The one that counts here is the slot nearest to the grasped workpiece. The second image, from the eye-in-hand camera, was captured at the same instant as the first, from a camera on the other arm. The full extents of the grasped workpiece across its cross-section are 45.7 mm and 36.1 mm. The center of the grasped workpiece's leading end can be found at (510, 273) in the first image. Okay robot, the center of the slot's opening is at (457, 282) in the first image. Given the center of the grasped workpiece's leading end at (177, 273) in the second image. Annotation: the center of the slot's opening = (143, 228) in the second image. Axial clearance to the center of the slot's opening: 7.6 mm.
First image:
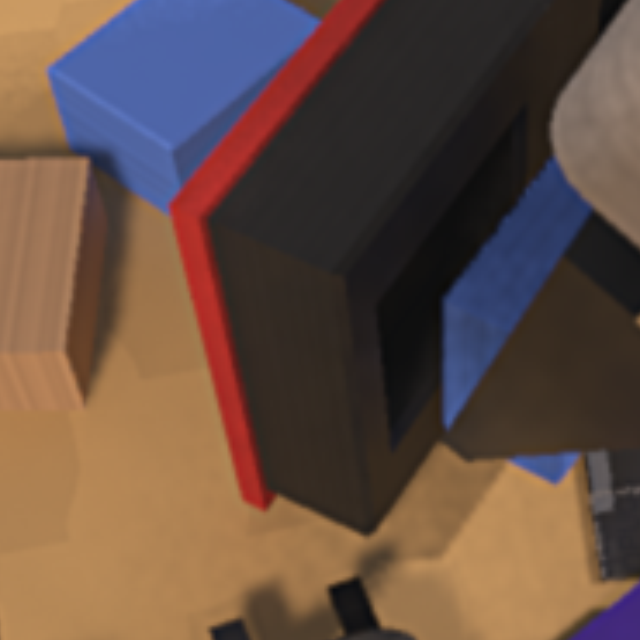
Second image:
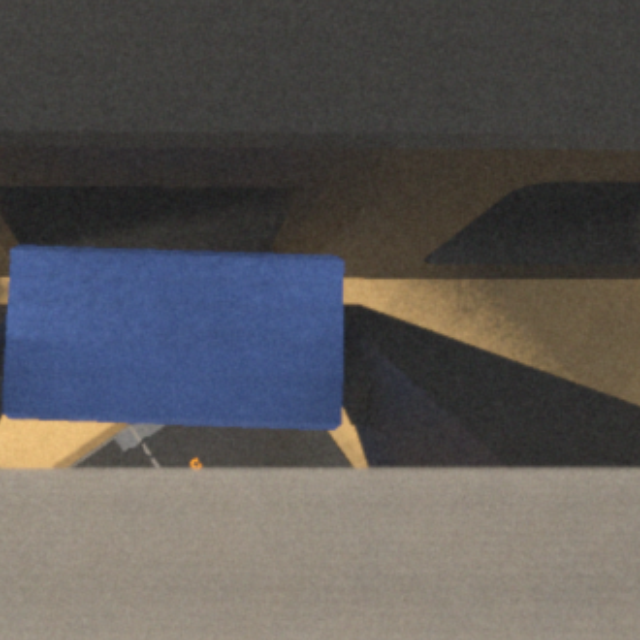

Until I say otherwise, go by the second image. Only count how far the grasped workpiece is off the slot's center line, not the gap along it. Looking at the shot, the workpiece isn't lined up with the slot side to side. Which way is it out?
Right
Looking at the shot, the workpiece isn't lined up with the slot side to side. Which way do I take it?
Left
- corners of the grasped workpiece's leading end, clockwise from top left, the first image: (580, 119), (567, 252), (444, 420), (444, 298)
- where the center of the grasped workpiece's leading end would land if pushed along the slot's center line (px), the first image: (472, 257)
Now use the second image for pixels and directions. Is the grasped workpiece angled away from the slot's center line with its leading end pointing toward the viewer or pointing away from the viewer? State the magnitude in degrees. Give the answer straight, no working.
toward, 3 degrees
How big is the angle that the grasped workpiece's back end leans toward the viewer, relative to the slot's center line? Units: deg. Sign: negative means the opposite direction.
-3
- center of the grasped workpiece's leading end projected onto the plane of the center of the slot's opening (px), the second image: (177, 227)
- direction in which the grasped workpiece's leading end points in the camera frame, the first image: [-0.86, -0.47, 0.21]
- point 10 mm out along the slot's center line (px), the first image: (507, 303)
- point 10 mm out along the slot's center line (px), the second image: (143, 289)
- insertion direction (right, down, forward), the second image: [0.00, -0.99, 0.16]
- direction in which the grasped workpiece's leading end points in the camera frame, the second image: [0.03, -0.99, 0.12]
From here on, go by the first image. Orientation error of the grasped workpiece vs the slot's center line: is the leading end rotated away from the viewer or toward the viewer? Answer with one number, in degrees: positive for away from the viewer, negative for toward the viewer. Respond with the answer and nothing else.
-1
